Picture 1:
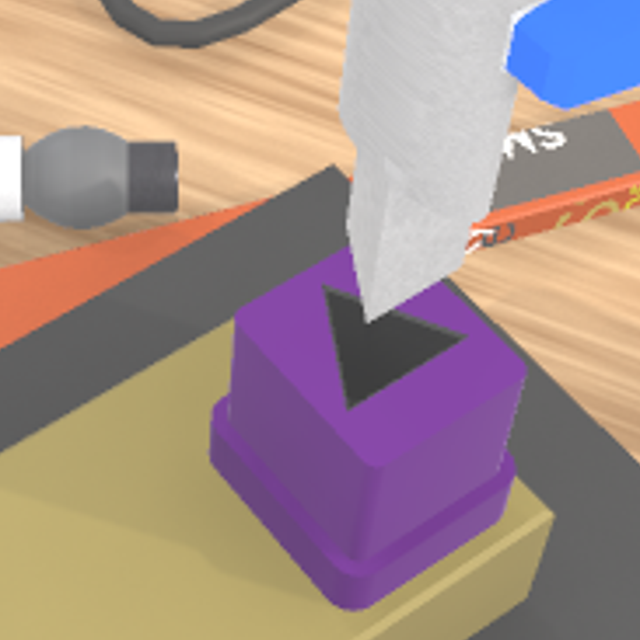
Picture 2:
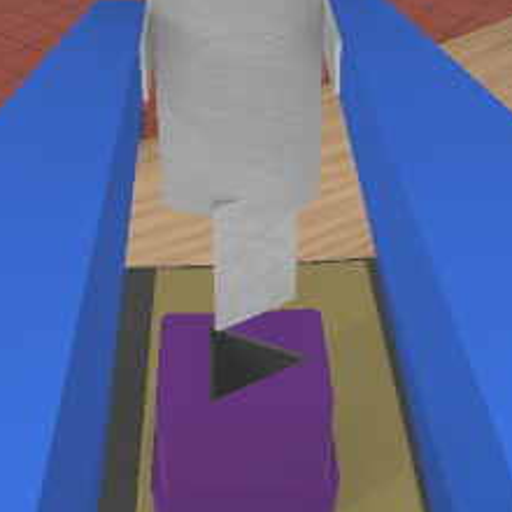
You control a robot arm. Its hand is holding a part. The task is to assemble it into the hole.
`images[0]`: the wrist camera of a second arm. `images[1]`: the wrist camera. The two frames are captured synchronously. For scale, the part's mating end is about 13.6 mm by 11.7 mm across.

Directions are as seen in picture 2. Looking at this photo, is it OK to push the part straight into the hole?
Yes. It's lined up and straight, so guide it straight in.
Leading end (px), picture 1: (391, 273)
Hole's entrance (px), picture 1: (379, 342)
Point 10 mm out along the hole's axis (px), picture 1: (388, 290)
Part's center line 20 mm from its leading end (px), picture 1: (412, 154)
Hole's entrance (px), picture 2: (242, 360)
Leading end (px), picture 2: (242, 301)
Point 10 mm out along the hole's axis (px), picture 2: (242, 316)
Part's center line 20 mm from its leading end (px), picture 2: (240, 197)
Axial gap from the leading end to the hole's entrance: 13.1 mm
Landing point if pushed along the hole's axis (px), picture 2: (242, 360)
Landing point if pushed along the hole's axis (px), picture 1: (378, 343)
